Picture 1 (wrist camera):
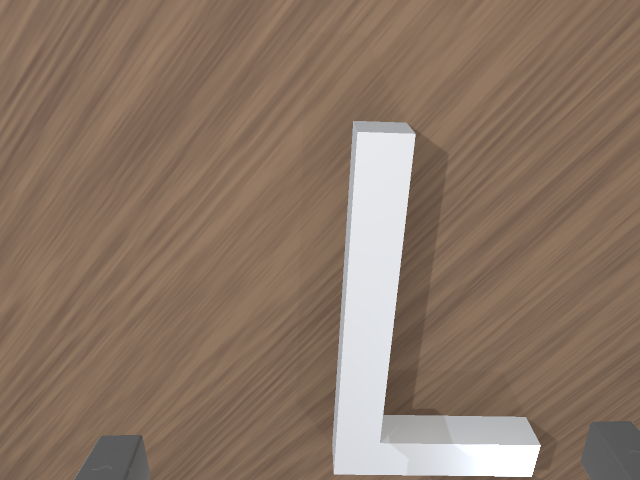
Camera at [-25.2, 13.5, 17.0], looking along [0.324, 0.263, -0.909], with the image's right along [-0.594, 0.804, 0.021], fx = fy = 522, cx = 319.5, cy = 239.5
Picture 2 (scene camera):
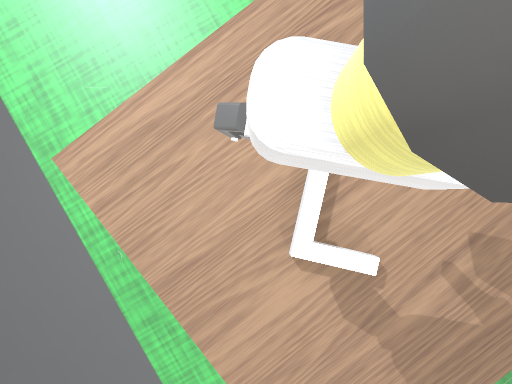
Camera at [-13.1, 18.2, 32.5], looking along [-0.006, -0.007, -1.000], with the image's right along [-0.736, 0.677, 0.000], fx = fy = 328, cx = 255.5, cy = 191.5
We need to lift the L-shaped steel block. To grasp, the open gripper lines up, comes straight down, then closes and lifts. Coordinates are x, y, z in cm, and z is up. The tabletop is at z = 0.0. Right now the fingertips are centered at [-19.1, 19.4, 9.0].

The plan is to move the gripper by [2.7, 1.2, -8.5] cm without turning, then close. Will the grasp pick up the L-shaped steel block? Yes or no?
Yes

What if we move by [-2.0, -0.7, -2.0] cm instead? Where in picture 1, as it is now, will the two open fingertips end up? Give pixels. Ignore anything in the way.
[188, 319] and [589, 309]

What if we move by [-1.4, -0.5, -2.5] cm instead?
[185, 328] and [566, 318]
